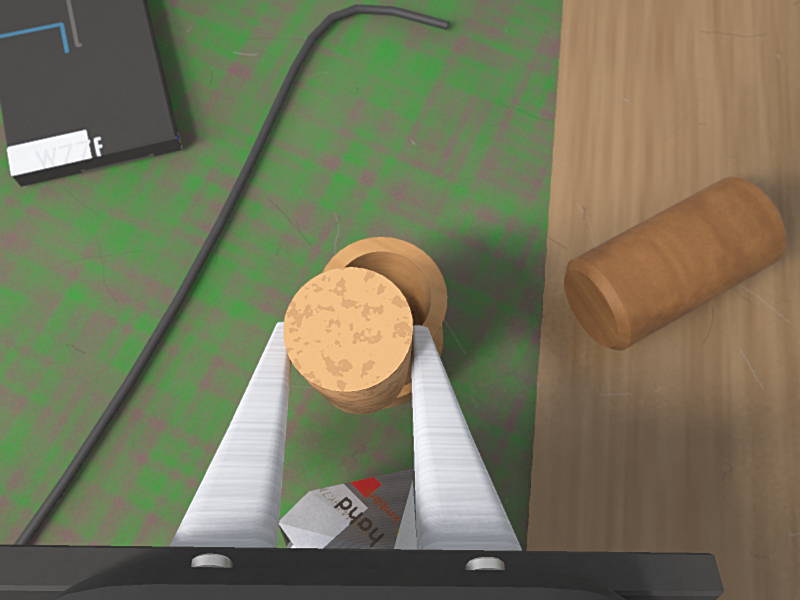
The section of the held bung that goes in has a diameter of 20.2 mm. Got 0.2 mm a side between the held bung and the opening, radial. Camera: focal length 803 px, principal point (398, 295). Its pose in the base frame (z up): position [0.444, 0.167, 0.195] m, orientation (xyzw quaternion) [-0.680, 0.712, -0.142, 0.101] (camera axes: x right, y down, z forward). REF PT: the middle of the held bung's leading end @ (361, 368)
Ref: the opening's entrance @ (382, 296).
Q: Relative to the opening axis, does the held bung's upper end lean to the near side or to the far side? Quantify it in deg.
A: near side, 1°

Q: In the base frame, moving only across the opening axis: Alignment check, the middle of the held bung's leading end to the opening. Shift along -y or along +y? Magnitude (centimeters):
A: -y, 0.49 cm

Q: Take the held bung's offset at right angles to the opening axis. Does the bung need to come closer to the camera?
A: No.

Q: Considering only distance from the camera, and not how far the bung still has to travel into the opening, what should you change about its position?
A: Move it farther from the camera

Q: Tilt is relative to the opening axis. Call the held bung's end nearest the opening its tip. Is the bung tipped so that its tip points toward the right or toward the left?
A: Its tip points toward the right.

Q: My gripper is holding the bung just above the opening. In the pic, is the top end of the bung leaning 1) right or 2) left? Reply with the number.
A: 2

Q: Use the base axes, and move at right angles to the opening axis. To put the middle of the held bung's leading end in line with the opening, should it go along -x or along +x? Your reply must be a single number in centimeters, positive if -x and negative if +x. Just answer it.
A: -1.61

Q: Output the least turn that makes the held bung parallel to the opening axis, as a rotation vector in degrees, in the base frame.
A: [5, 0, 0]

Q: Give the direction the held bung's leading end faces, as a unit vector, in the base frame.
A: [0.00, -0.09, -1.00]

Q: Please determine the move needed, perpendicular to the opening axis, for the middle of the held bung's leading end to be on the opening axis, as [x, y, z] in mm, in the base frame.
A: [16.1, -4.9, 0.0]

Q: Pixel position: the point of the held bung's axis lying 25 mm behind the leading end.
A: (349, 332)

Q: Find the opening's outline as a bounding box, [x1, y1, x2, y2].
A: [333, 251, 431, 343]

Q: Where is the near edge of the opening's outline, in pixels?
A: (379, 344)

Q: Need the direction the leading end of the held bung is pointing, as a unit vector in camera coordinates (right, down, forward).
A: [0.04, 0.33, 0.94]

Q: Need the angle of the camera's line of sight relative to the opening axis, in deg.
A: 20°

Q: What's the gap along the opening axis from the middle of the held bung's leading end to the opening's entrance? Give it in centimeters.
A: 0.36 cm

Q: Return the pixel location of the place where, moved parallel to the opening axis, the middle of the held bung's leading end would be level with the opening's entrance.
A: (361, 373)

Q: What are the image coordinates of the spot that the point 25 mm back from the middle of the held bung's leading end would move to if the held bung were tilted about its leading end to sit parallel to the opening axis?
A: (362, 331)
